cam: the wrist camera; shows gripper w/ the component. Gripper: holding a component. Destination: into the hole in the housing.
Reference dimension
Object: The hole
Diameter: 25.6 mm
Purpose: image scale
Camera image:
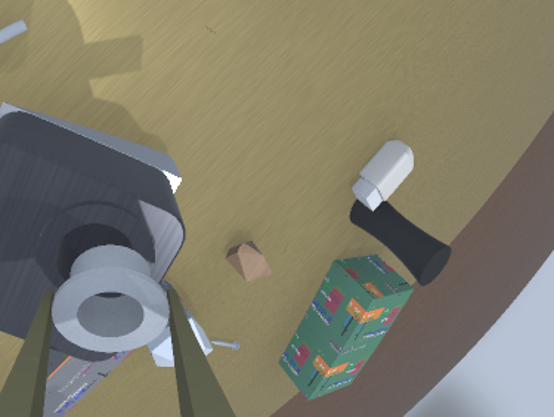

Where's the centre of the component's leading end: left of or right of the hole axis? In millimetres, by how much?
right, 5 mm
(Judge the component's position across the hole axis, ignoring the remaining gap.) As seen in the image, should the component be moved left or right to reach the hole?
Left
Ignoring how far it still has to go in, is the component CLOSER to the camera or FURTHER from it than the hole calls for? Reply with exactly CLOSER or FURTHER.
FURTHER
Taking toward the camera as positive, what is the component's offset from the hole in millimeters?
-3 mm
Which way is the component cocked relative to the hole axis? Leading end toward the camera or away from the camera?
toward
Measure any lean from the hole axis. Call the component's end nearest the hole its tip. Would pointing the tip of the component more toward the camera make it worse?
Yes
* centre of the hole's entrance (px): x=95, y=259
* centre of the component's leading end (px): x=110, y=276
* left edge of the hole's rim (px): x=55, y=258
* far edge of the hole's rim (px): x=95, y=293
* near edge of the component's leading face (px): x=111, y=244
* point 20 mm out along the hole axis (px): x=94, y=295
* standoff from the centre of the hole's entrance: 5 mm
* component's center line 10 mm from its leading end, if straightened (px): x=110, y=294
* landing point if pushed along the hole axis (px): x=110, y=268
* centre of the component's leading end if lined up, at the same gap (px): x=95, y=267
